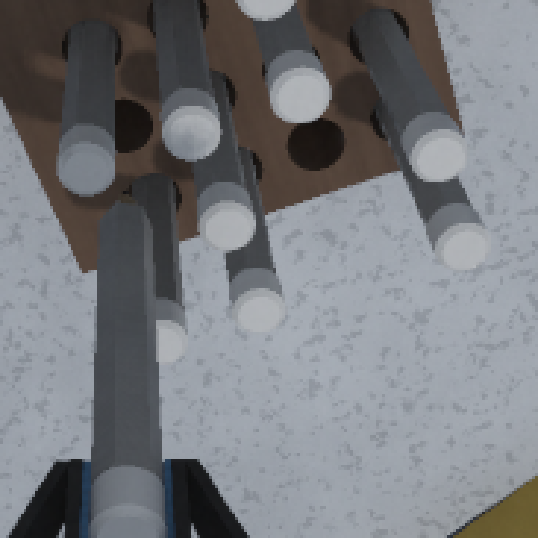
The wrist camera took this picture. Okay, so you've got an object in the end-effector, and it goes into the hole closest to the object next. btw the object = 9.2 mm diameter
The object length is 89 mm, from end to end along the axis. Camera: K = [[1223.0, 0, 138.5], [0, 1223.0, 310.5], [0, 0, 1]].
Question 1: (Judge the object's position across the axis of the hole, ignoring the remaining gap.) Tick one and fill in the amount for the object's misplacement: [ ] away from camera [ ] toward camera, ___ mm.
Toward camera, 1.1 mm
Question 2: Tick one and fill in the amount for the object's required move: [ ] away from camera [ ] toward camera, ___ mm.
Away from camera, 1.1 mm
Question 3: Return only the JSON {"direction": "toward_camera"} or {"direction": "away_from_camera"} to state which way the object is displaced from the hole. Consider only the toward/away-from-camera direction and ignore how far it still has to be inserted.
{"direction": "toward_camera"}
